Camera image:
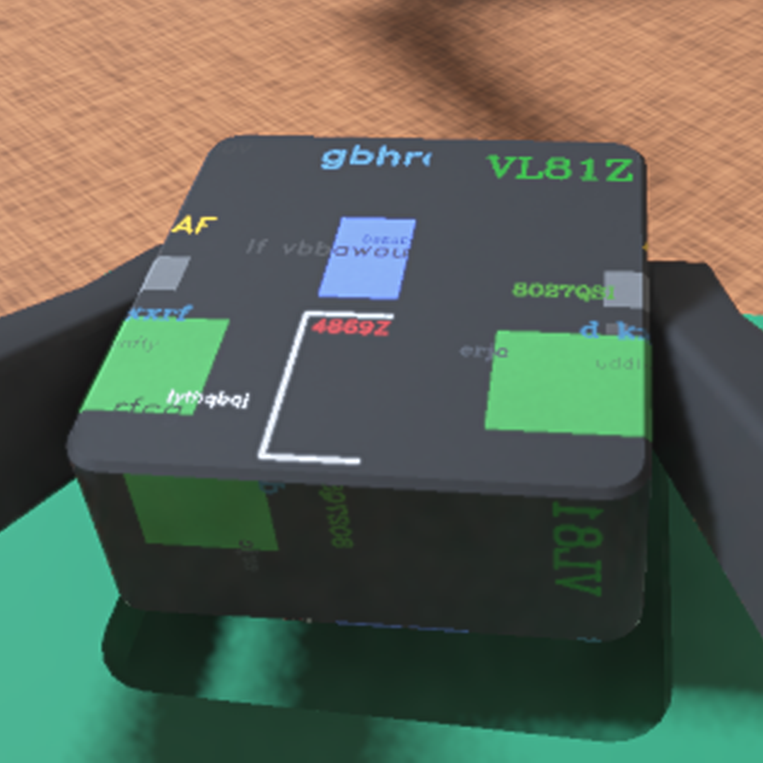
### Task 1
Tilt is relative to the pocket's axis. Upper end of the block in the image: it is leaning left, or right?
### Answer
left

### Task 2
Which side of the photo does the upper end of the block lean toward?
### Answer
The left.

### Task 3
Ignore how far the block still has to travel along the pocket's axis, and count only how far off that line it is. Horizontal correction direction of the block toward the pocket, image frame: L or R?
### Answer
R

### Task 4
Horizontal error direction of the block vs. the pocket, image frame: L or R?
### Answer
L

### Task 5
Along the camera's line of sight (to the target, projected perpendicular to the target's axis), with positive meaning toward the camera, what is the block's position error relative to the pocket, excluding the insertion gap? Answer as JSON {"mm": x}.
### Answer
{"mm": -3.1}

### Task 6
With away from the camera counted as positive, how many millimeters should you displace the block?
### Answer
-3.1 mm

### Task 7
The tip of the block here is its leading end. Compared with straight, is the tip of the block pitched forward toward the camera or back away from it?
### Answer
The tip is pitched back away from the camera.

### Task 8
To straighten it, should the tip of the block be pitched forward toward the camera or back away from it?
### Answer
The tip should be pitched forward toward the camera.

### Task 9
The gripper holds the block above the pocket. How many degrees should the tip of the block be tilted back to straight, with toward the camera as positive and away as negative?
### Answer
+2°
